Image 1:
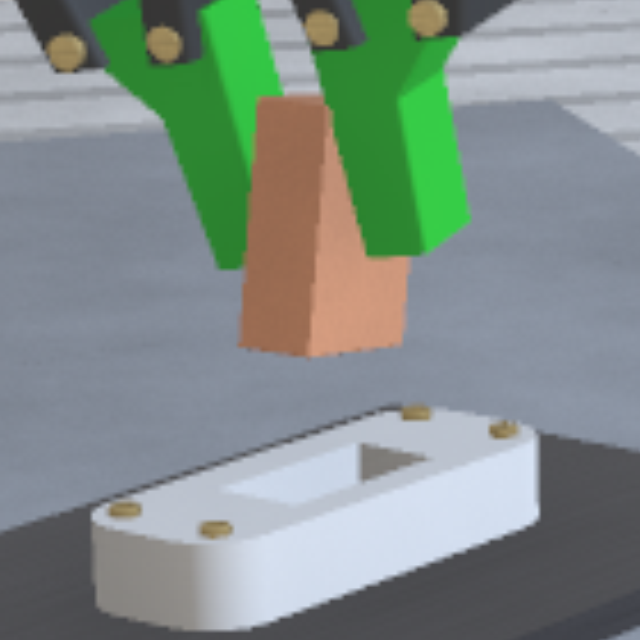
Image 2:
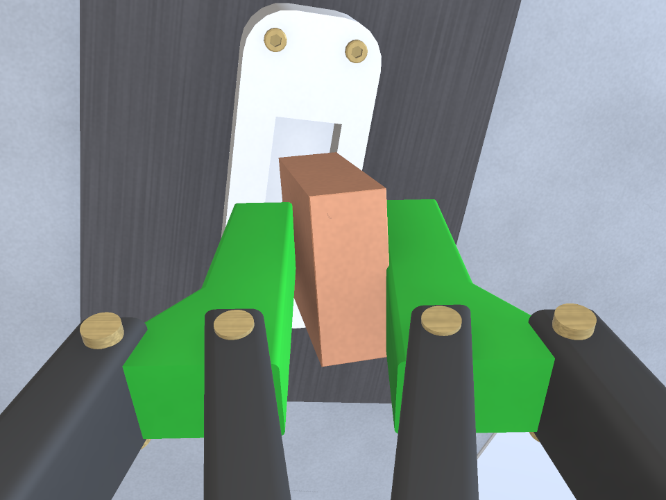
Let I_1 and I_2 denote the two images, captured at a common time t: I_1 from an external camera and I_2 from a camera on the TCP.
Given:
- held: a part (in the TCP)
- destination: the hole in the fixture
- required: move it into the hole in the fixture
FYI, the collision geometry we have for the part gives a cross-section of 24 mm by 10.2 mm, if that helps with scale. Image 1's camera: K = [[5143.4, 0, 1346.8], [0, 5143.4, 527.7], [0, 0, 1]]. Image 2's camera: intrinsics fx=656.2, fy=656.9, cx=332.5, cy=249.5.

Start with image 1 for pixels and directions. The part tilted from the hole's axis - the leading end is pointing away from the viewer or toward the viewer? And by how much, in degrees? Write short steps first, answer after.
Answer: If it were straight, the part would be seen about 76° from end-on
It's seen about 83° from end-on
Its back end leans 83 - 76 = 7° away from the viewer, so its leading end points toward the viewer
=> Toward, 7°

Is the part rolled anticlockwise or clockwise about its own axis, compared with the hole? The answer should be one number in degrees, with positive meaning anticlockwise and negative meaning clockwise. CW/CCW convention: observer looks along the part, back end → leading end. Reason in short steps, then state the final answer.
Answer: Across its leading end, its midline runs from [287, 341] to [356, 351]
Matched to the hole, that would run from [291, 340] to [351, 352]
So it's rolled about 11° anticlockwise
=> 11

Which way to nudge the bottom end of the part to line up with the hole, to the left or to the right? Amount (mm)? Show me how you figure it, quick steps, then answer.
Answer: Leading end at [321, 346], hole at [327, 473]
Gap along the axis ≈ 17.2 mm
Pushed straight in, it lands at [326, 474]
Its miss has a component of 0.4 px to the left
Scale that way ≈ 7.81 px/mm
Offset = 0.4 / 7.81 = 0.1 mm
=> Right, 0.1 mm

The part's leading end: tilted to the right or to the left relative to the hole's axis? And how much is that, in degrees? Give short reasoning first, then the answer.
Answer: Leading end at [321, 346]
20 mm back along its center line: [333, 192]
If it were straight, that would be at [315, 195]
The difference has a component of 18.4 px to the right
At about 7.92 px/mm, that's 18.4 / 7.92 = 2.3 mm
Its back end leans asin(2.3 / 20) = 7° that way, so its leading end points to the left
=> Left, 7°

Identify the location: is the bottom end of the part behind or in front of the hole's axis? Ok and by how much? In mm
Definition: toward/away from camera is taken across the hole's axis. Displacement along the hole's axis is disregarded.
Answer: In front, 0.4 mm
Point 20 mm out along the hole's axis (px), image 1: [321, 324]
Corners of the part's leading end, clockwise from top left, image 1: [238, 347], [334, 334], [402, 345], [308, 358]
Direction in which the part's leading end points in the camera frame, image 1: [-0.11, 0.98, 0.14]
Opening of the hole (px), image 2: [299, 185]
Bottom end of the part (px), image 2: [312, 221]
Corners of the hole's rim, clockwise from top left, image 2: [275, 116], [341, 124], [321, 247], [259, 243]
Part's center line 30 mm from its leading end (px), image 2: [349, 275]
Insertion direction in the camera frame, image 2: [-0.17, -0.44, 0.88]
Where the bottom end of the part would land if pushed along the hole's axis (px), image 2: [300, 187]
